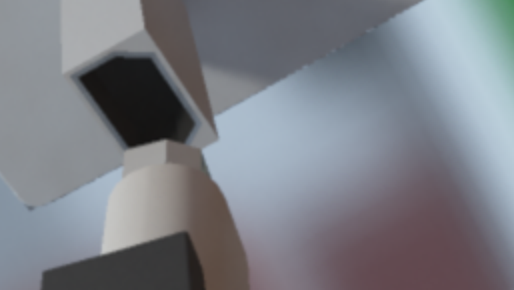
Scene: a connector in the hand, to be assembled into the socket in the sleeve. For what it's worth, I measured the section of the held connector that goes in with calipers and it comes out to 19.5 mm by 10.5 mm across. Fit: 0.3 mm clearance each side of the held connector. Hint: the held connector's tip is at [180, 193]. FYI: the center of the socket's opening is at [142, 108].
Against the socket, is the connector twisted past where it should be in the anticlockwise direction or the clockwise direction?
clockwise
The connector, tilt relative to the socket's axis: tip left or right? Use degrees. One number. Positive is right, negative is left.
6.8
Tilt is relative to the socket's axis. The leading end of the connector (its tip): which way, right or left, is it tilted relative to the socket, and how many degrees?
Right, 6.8°
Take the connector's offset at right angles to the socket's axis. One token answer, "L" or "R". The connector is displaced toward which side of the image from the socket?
R
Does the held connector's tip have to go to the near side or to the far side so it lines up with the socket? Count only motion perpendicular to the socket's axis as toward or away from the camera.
near side
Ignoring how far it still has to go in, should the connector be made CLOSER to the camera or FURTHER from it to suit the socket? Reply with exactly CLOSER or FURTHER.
CLOSER
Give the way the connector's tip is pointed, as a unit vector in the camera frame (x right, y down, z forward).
[0.09, -0.39, 0.92]
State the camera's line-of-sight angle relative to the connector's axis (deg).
35.6°
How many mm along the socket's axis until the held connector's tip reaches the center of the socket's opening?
12.2 mm
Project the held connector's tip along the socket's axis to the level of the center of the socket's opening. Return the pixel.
[172, 148]
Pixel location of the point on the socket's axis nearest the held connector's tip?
[148, 152]
